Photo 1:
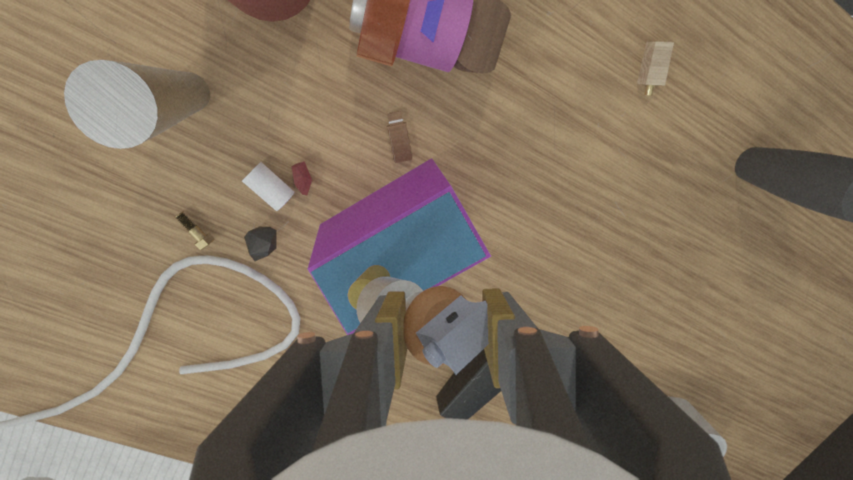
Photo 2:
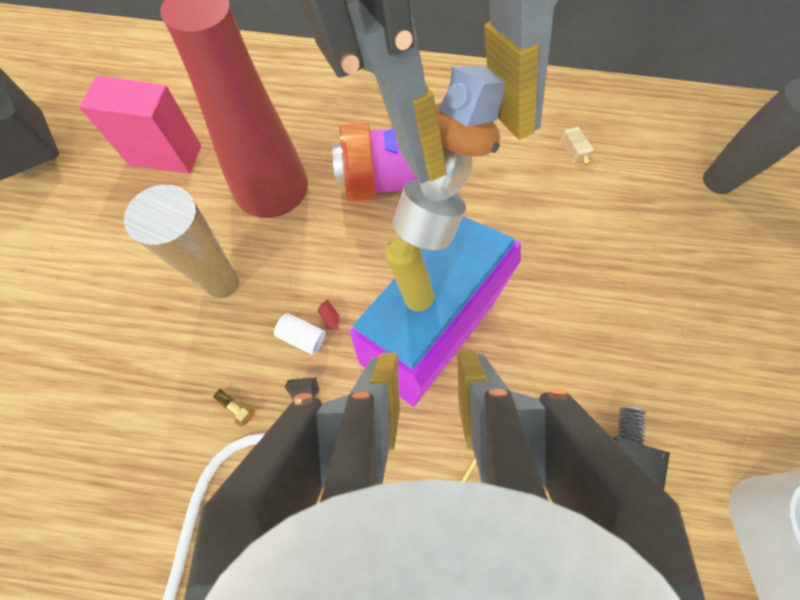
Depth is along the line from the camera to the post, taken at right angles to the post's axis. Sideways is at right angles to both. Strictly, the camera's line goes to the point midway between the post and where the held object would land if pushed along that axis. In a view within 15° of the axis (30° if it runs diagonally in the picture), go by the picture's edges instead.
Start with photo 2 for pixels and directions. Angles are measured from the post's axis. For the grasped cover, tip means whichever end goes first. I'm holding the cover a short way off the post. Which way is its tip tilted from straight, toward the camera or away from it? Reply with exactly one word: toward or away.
toward
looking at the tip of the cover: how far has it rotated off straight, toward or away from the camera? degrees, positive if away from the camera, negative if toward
-9°
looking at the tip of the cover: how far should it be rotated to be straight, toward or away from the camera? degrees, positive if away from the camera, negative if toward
+9°
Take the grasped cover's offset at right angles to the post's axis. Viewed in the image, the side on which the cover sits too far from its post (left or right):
Right
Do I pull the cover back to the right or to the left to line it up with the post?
left
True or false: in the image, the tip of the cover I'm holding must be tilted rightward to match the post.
True
